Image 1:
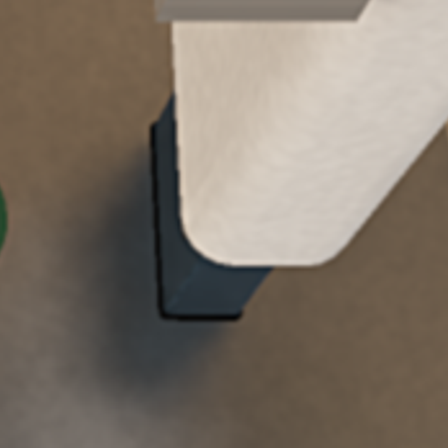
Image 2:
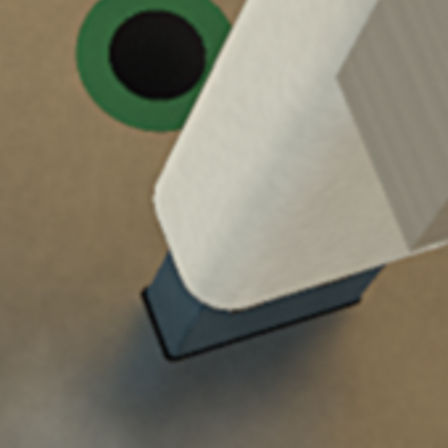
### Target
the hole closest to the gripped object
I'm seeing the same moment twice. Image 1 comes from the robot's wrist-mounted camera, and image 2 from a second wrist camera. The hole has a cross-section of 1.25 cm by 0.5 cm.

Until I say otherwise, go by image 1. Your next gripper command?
It's lined up and straight, so push it straight in.
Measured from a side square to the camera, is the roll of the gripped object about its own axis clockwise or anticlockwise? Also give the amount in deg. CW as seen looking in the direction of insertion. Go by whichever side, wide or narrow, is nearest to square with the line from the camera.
33° anticlockwise
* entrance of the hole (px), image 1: (195, 220)
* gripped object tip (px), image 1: (196, 218)
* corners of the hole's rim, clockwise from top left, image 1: (148, 120), (232, 122), (243, 322), (158, 320)
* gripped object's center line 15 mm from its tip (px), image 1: (274, 96)
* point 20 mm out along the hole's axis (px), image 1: (305, 52)
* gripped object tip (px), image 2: (253, 294)
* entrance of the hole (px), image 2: (251, 295)
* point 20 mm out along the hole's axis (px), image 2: (355, 138)
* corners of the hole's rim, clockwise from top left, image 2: (137, 288), (334, 227), (364, 302), (166, 365)
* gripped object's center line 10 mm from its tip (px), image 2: (301, 221)
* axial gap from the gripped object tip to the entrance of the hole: 0.2 mm
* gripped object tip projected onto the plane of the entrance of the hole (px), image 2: (252, 295)
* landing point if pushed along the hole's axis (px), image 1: (195, 219)
